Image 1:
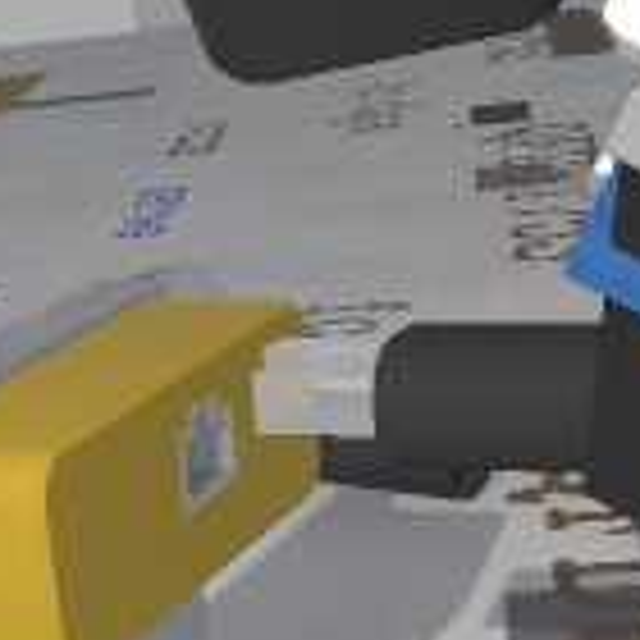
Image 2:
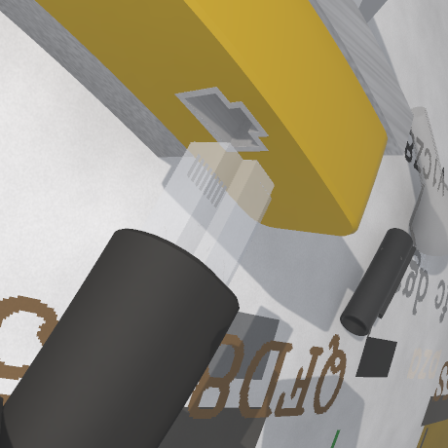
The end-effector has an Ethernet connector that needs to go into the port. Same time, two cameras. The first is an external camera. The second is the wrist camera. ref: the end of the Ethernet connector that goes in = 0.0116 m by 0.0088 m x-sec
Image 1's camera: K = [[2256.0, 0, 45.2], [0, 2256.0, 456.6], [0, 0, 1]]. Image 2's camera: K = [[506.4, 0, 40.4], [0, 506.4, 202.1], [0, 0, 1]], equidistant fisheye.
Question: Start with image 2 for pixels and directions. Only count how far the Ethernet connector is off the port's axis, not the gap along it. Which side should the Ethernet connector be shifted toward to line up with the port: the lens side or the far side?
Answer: the far side

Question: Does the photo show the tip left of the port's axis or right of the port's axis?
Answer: right

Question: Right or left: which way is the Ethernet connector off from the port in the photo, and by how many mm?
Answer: Right, 4.4 mm

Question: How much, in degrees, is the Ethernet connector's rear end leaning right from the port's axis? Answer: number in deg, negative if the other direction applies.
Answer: 0

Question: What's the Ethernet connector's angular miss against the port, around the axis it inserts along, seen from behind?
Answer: 4 degrees clockwise

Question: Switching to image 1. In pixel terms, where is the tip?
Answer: (274, 392)

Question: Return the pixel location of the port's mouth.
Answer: (208, 457)

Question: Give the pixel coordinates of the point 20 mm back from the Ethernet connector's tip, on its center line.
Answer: (446, 395)

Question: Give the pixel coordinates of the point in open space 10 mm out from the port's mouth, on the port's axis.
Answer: (288, 460)

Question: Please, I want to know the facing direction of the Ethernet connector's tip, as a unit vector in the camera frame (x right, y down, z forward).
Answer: [-0.87, -0.03, 0.50]

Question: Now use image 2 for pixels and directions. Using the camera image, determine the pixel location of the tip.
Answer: (233, 169)

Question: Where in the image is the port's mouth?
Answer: (222, 122)

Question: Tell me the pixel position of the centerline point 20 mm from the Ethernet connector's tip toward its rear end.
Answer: (159, 303)

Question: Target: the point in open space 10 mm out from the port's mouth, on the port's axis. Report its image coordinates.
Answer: (193, 175)

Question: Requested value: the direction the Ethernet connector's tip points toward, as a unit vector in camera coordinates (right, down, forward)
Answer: [0.54, -0.82, 0.20]

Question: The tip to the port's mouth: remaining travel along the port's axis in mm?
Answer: 9.6 mm

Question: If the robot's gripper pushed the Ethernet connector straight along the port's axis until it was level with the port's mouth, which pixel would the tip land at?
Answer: (260, 113)

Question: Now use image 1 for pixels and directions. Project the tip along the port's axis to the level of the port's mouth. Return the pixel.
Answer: (196, 390)

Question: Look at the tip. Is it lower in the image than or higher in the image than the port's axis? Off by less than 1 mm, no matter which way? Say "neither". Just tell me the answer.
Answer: higher
